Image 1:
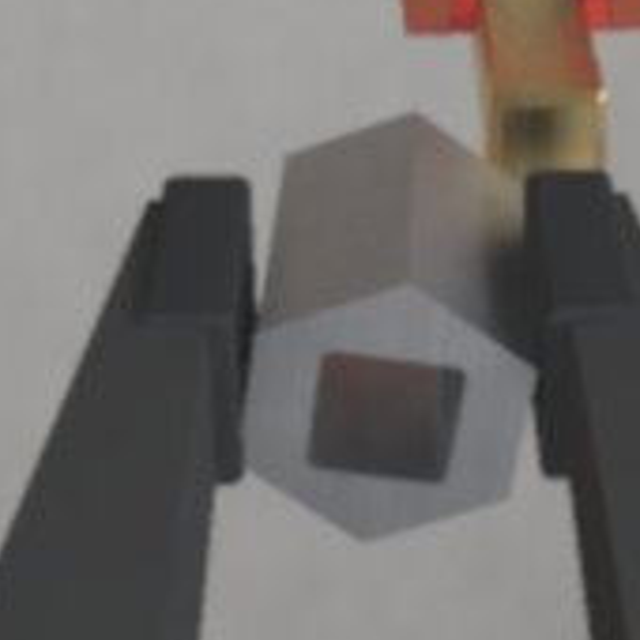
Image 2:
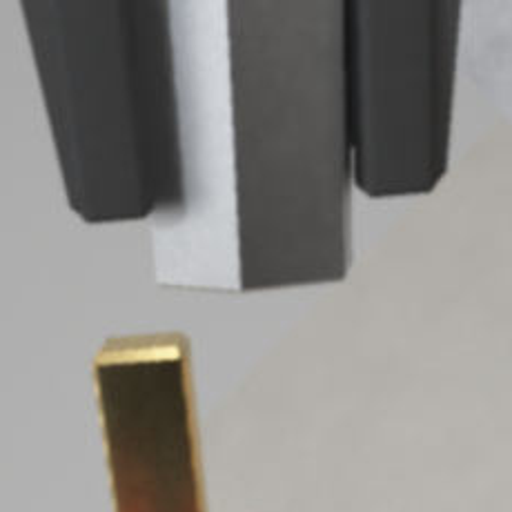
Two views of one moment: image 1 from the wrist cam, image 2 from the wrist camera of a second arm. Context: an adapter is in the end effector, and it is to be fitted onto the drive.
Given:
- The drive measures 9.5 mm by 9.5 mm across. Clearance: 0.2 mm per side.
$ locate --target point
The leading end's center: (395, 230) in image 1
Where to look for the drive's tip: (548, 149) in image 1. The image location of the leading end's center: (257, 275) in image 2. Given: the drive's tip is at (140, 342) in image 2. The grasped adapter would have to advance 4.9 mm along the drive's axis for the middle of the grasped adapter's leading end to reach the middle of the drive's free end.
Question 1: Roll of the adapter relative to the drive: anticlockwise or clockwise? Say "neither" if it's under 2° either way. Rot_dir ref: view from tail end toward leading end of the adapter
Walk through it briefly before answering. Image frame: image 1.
Across its leading end, its midline runs from (276, 213) to (512, 246)
Matched to the drive, that would run from (275, 230) to (514, 230)
So it's rolled about 9° clockwise
Answer: Clockwise

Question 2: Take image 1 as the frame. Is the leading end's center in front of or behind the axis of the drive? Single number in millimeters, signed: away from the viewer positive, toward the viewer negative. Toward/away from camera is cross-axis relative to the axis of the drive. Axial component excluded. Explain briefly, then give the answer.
Image 1: leading end at (395, 230), drive at (548, 149)
Image 2: leading end at (257, 275), drive at (140, 342)
Let g be the gap along the axis, d the offset away from image 1's camera, and s the offset to the right in image 1
s ≈ -12.9 mm
In image 1 it looks 4.3 mm out along the axis: 0.46 g + 0.89 d + 0.08 s = 4.3
In image 2 it looks 5.4 mm out along the axis: 0.98 g + 0.19 d + 0.01 s = 5.4
Solving: g = 5.0 mm, d = 3.4 mm
Answer: 3.4

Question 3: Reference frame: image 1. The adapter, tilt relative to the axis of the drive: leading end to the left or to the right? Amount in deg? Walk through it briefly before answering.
Leading end at (395, 230)
20 mm back along its center line: (387, 366)
If it were straight, that would be at (398, 366)
The difference has a component of 10.1 px to the left
At about 14.14 px/mm, that's 10.1 / 14.14 = 0.7 mm
Its tail end leans asin(0.7 / 20) = 2° that way, so its leading end points to the right
Answer: 2° right
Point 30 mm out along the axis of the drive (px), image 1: (583, 347)
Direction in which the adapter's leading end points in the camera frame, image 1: [0.04, -0.30, 0.95]
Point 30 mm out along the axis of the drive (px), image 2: (97, 7)
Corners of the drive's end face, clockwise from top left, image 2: (107, 337), (181, 331), (176, 346), (97, 353)
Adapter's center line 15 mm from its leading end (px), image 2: (250, 116)
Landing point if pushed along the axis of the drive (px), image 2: (261, 323)
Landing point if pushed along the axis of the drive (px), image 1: (394, 201)

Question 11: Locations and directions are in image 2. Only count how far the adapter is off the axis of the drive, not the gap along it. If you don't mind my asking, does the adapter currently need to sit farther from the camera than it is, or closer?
closer

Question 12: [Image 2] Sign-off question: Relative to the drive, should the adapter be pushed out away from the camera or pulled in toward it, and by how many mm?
In toward the camera, 3.7 mm
